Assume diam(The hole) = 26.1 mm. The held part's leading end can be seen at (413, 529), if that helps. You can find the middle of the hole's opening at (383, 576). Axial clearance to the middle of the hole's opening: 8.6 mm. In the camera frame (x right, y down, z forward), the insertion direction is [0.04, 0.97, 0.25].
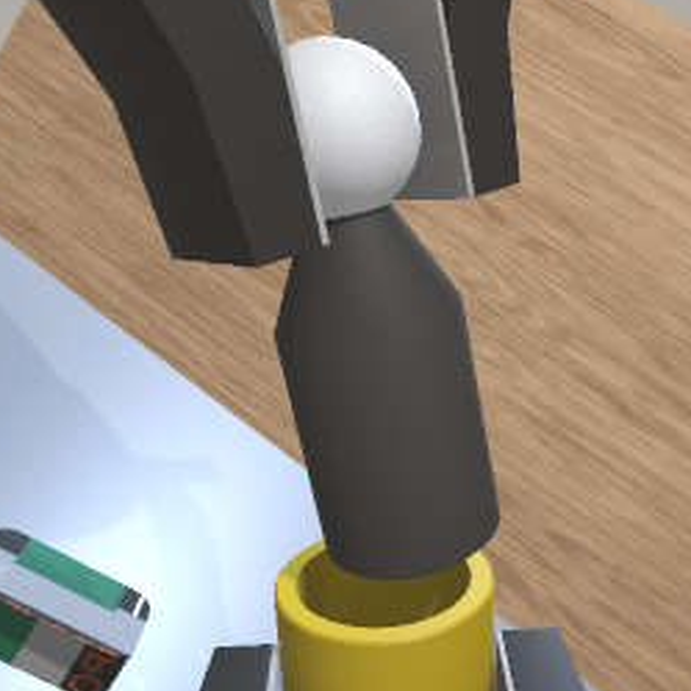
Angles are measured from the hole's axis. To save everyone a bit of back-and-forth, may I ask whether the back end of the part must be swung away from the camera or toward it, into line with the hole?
Away
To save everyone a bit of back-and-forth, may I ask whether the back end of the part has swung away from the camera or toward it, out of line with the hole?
Toward
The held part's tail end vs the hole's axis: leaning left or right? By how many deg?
left, 9 degrees
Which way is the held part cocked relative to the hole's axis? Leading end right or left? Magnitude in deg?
right, 9 degrees
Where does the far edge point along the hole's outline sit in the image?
(383, 534)
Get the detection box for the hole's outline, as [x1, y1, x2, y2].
[296, 534, 471, 628]
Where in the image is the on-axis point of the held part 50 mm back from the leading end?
(341, 186)
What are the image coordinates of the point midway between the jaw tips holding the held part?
(351, 219)
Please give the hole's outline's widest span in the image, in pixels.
176 px
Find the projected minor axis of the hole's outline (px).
93 px
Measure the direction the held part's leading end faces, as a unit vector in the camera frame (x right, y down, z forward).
[0.18, 0.94, 0.28]
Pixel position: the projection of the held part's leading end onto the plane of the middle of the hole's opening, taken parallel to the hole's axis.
(415, 583)
